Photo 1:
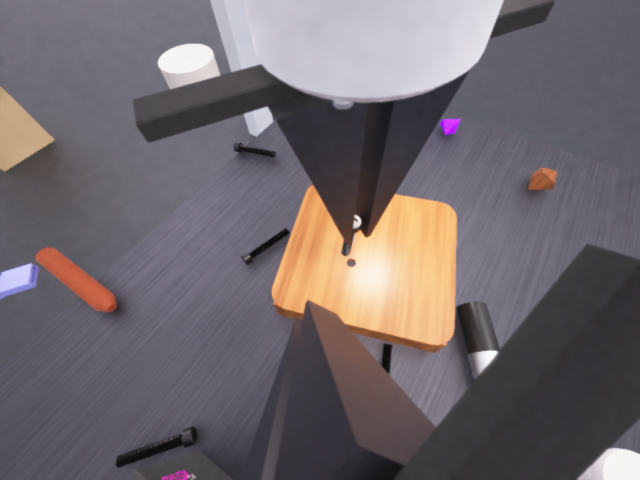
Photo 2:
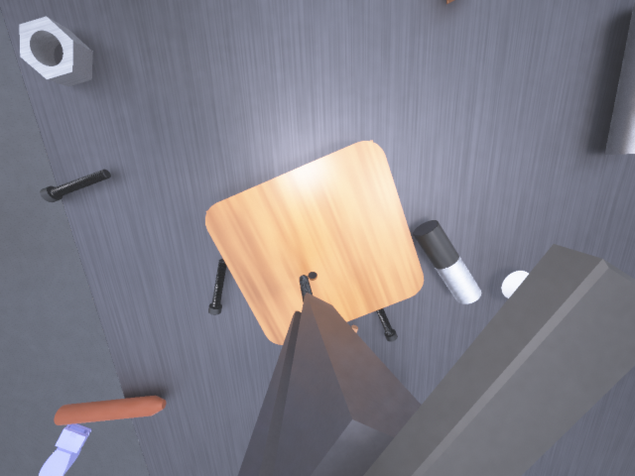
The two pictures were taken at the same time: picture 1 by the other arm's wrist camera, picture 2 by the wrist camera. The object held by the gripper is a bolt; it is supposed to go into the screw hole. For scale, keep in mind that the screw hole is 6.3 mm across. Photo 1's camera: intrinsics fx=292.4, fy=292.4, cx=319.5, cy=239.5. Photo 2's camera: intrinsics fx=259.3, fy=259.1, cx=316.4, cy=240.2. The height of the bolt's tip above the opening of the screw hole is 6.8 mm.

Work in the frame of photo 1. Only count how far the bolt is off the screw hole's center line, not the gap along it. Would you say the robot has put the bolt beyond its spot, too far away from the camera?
Yes
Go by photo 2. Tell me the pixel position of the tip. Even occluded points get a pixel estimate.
(303, 278)
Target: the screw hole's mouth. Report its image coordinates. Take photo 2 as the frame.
(312, 276)
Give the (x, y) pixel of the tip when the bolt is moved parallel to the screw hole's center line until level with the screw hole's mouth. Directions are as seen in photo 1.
(345, 257)
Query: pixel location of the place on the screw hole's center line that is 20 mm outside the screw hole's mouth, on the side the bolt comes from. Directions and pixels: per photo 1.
(353, 248)
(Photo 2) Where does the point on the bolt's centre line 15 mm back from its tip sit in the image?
(306, 291)
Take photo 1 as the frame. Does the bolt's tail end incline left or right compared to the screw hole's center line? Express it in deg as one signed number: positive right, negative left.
+4
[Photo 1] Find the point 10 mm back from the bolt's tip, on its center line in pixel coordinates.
(347, 246)
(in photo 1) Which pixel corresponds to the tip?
(345, 252)
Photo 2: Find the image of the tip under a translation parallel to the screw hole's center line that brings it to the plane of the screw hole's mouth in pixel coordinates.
(303, 274)
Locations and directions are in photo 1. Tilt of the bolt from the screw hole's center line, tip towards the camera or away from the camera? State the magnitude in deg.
away, 5°
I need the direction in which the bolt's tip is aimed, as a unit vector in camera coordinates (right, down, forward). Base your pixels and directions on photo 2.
[-0.15, -0.31, 0.94]
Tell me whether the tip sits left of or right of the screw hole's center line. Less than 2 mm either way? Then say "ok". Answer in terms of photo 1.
left
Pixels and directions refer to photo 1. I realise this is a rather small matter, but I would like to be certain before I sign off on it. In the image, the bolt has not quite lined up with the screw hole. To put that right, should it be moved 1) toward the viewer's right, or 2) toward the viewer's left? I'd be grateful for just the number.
1
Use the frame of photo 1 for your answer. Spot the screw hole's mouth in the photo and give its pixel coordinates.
(351, 262)
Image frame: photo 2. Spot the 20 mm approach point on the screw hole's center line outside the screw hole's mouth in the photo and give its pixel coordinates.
(313, 290)
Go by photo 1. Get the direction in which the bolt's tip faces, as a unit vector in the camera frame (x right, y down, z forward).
[-0.02, 0.43, 0.90]
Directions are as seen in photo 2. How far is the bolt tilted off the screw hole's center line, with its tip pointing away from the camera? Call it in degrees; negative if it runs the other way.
-3
